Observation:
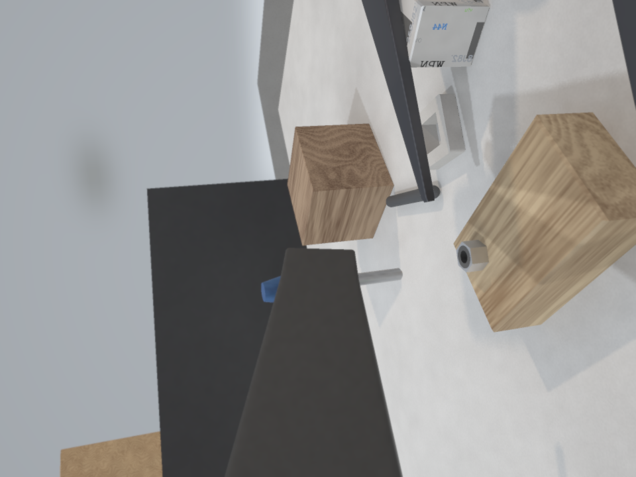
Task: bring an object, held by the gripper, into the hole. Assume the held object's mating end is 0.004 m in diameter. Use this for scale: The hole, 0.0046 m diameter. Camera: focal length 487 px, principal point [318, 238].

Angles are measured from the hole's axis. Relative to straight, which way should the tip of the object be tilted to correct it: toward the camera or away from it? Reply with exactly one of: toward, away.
toward

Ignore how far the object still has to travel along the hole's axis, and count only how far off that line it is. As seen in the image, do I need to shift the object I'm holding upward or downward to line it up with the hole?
upward

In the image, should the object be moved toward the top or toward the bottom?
Top

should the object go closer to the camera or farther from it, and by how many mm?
farther from the camera, 4.9 mm
